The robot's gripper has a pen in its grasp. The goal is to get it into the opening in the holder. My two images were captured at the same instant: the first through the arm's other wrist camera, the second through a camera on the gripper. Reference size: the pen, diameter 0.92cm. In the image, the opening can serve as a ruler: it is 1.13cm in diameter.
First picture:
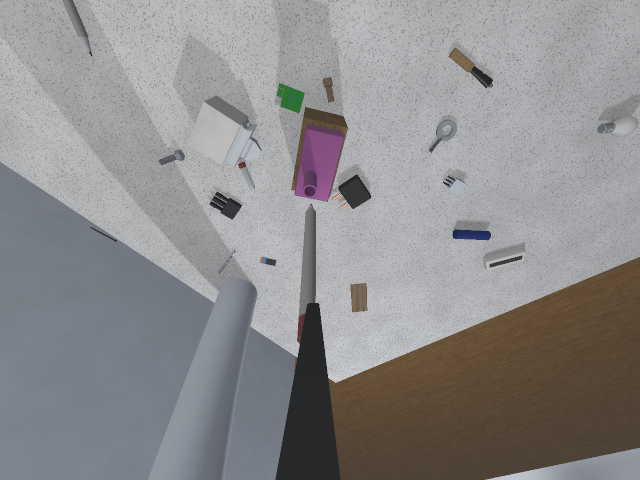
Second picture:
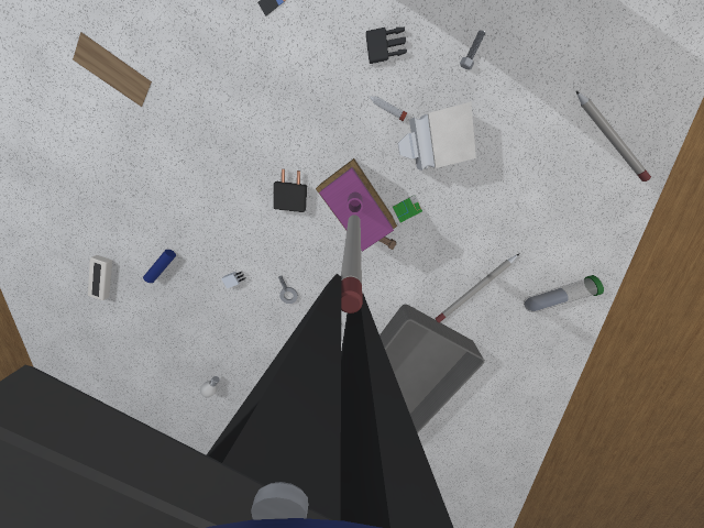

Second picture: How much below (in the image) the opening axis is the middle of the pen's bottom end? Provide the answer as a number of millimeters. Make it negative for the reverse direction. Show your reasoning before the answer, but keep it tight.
Leading end at [354, 216], opening at [354, 206]
Gap along the axis ≈ 30.0 mm
Pushed straight in, it lands at [354, 208]
Its miss has a component of 2.7 px toward the bottom of the picture
Scale that way ≈ 1.12 px/mm
Offset = 2.7 / 1.12 = 2.4 mm
So: 2.4
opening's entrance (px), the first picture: [309, 191]
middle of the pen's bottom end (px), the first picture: [311, 203]
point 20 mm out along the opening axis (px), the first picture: [309, 200]
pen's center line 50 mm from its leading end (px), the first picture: [310, 233]
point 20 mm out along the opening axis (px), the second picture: [354, 210]
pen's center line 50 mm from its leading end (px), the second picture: [353, 232]
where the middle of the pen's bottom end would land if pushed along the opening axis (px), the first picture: [311, 189]
